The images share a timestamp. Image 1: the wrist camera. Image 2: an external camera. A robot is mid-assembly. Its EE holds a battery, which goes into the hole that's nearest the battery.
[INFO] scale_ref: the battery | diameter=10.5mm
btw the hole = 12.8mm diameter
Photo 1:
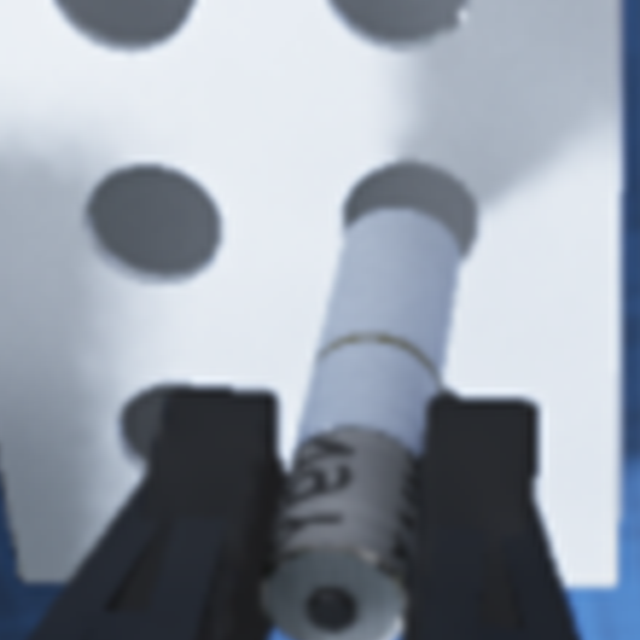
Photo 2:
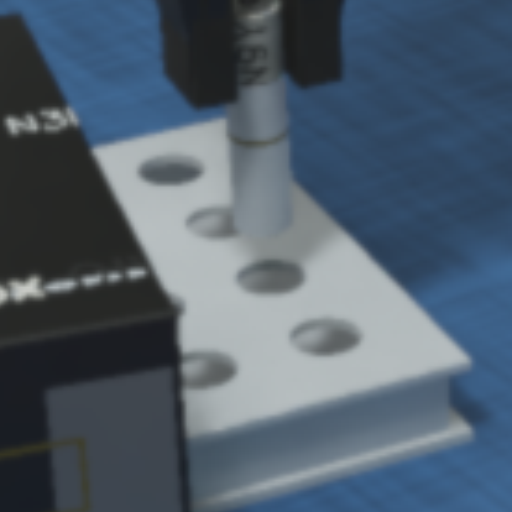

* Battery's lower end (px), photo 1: [400, 259]
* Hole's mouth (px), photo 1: [410, 224]
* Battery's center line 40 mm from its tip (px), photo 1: [340, 566]
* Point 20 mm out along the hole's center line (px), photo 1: [393, 344]
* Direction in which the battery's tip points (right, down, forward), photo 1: [0.08, -0.61, 0.79]
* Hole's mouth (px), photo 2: [271, 277]
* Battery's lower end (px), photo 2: [263, 223]
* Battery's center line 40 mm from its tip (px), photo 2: [250, 22]
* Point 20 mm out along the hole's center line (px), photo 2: [266, 177]
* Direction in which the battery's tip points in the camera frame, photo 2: [0.01, 0.83, 0.56]
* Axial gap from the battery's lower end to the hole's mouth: 10.0 mm
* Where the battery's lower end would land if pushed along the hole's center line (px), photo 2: [265, 272]
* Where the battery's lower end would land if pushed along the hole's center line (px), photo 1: [408, 202]

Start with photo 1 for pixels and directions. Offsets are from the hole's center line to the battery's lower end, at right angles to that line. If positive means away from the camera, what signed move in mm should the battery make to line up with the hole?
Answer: +2.1 mm

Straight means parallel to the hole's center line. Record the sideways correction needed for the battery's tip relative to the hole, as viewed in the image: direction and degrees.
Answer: Left, 2°

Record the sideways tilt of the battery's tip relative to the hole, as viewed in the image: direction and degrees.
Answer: Right, 2°

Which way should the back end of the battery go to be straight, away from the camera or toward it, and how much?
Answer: Toward the camera, 3 degrees.

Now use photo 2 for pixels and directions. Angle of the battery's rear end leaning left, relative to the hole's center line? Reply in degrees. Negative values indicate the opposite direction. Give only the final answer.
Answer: 1
